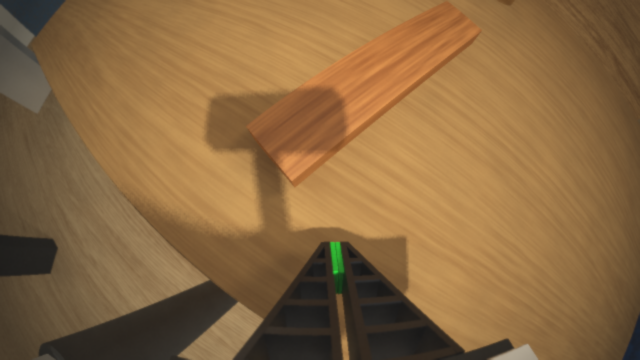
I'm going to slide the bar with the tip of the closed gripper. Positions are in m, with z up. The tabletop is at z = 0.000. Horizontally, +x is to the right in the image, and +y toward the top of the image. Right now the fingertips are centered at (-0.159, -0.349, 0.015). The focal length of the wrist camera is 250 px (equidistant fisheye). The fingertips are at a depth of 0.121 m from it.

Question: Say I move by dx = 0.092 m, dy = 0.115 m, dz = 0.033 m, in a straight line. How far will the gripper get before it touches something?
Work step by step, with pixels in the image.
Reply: Path of the gripper's tip: (334, 253) to (484, 43)
Height above the table: 0.015 m to 0.049 m
Nothing is in the way.
Answer: All the way
